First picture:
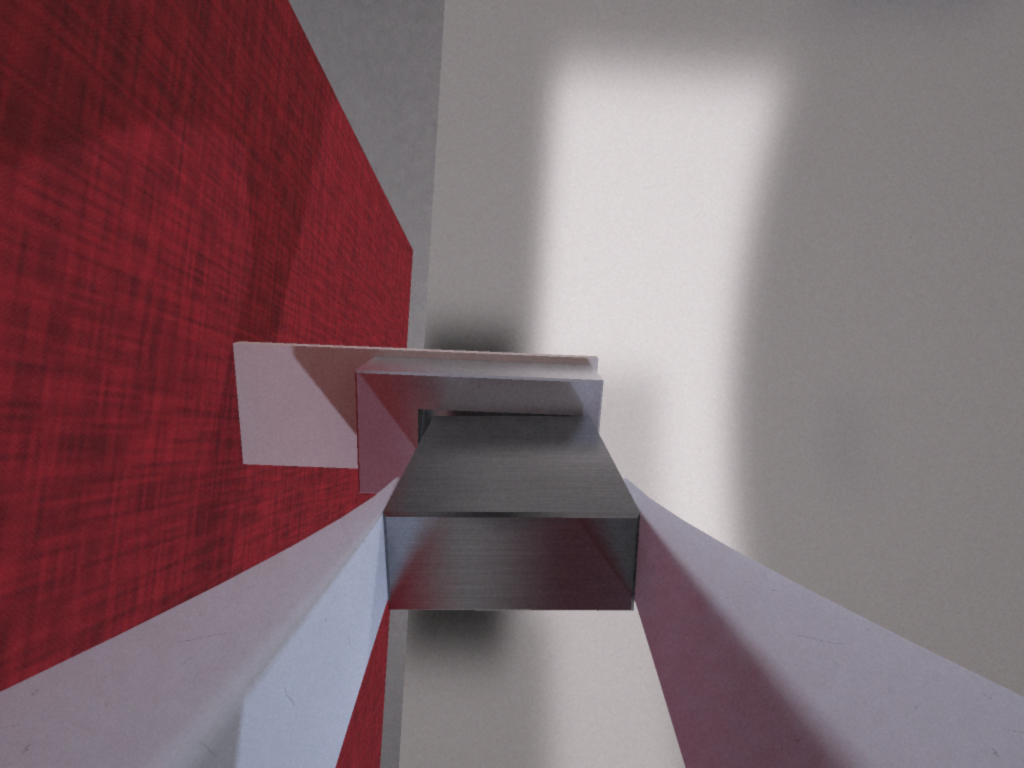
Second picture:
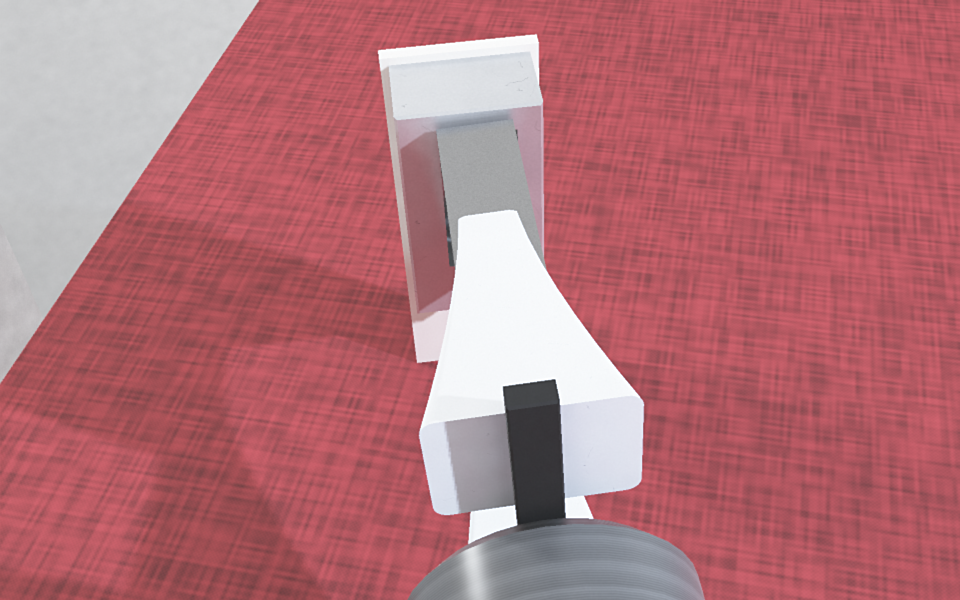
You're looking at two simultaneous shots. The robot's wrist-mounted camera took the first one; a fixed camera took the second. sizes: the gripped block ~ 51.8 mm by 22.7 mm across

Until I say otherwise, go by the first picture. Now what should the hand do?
Twist the gripped block 2° clockwise, as seen from its back end. Shift the gripped block 0.006 m to the left. Then push it straight in.

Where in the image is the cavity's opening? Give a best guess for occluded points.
(495, 445)

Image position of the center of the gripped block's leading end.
(511, 447)

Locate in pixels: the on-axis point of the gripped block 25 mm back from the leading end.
(511, 478)

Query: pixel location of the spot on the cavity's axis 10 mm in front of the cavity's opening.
(494, 456)

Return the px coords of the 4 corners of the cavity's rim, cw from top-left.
(418, 409), (575, 415), (570, 481), (418, 475)

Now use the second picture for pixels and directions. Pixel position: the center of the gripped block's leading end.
(481, 190)

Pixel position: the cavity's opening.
(481, 201)

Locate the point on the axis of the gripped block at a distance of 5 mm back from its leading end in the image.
(483, 200)

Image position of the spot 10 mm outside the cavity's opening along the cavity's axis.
(485, 222)

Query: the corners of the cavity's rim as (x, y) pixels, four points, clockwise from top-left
(438, 137), (517, 129), (520, 258), (449, 266)

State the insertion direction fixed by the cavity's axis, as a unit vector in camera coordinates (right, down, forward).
[-0.11, -0.70, 0.70]

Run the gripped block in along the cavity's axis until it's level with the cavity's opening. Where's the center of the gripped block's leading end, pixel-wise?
(480, 187)

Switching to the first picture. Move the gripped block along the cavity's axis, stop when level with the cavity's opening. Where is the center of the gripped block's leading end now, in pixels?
(511, 446)
